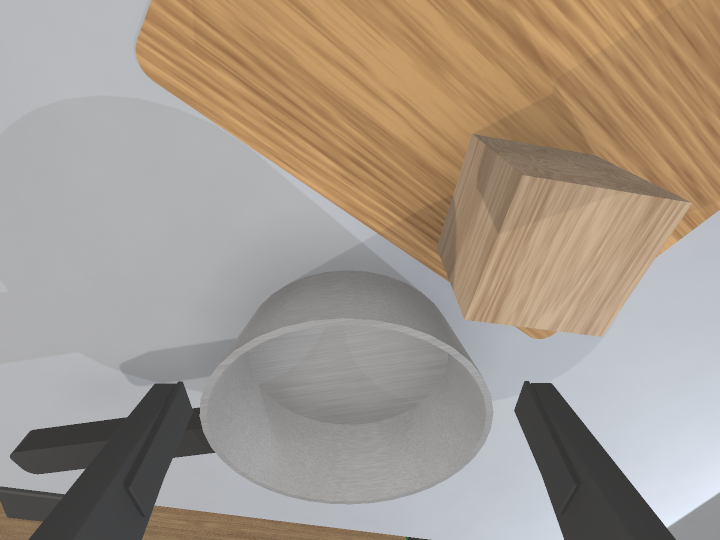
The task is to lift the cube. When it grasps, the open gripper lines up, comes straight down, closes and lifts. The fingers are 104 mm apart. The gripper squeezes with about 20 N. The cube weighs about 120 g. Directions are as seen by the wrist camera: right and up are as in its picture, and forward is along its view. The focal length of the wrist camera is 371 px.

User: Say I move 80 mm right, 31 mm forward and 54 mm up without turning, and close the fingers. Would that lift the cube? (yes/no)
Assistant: yes

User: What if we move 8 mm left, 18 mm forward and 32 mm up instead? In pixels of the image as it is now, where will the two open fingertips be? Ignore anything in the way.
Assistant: (190, 289) and (476, 290)

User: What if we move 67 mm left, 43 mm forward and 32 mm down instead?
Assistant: (79, 438) and (322, 437)

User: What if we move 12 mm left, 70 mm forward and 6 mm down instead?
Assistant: (228, 361) and (435, 360)

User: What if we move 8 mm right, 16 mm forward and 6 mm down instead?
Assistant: (231, 397) and (522, 397)

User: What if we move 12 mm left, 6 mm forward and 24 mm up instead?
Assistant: (159, 317) and (474, 318)

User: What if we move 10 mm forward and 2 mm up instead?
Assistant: (202, 380) and (505, 380)

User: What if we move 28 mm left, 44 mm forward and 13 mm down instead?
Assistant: (171, 390) and (412, 390)

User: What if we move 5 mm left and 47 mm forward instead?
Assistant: (225, 360) and (461, 359)
